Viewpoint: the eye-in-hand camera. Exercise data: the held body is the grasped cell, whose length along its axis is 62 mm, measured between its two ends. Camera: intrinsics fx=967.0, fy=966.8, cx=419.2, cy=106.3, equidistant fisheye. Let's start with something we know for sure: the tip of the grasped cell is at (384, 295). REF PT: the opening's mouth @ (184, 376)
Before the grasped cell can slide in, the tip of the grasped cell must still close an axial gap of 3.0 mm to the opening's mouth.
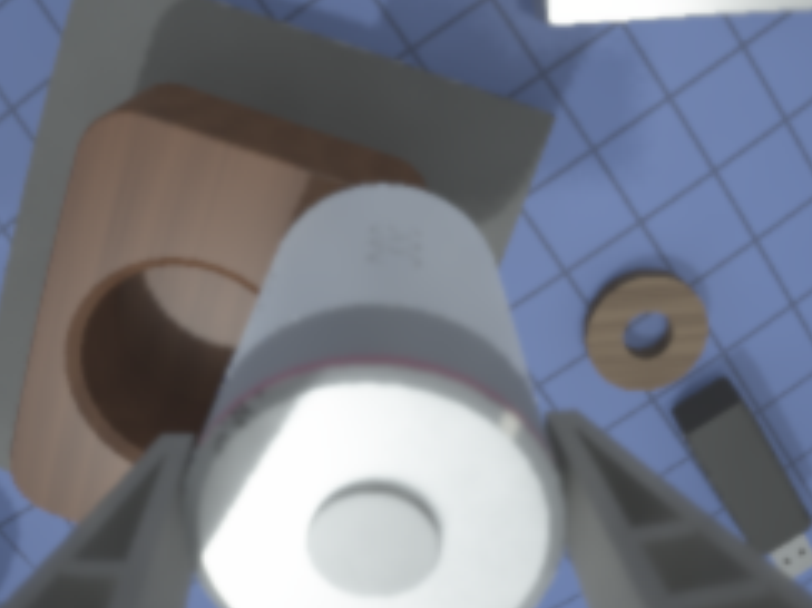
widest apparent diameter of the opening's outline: 226 px
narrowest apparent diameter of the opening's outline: 194 px
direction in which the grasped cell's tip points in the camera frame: [-0.02, -0.16, 0.99]
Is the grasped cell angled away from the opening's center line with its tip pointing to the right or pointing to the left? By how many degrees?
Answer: right, 0.3°
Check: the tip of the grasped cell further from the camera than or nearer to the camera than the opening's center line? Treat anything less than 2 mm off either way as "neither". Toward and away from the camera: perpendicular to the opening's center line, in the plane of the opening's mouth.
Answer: nearer
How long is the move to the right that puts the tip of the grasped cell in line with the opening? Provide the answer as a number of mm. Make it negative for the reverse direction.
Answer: -25.0
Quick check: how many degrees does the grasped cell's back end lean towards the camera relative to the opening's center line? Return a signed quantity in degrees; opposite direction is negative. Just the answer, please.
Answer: 1.0
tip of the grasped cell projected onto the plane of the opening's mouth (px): (384, 288)
